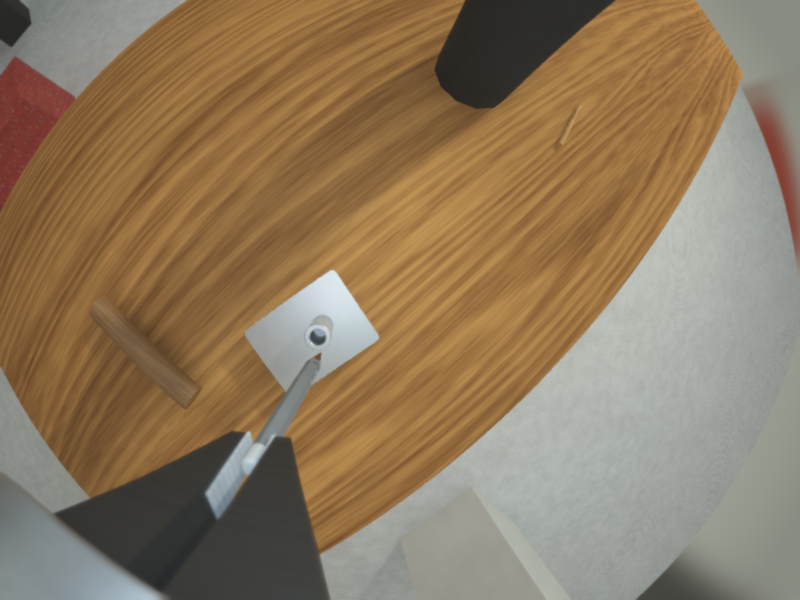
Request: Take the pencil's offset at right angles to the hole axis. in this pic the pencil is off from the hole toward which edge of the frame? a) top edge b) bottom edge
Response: b

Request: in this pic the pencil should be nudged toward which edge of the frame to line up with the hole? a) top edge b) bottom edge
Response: a

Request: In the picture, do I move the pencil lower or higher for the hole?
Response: Move it higher in the picture.

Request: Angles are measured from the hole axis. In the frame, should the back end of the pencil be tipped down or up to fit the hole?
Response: up

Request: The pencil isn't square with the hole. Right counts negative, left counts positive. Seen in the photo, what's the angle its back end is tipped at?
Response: 10°

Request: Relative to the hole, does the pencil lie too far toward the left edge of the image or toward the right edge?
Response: It lies too far toward the right edge.
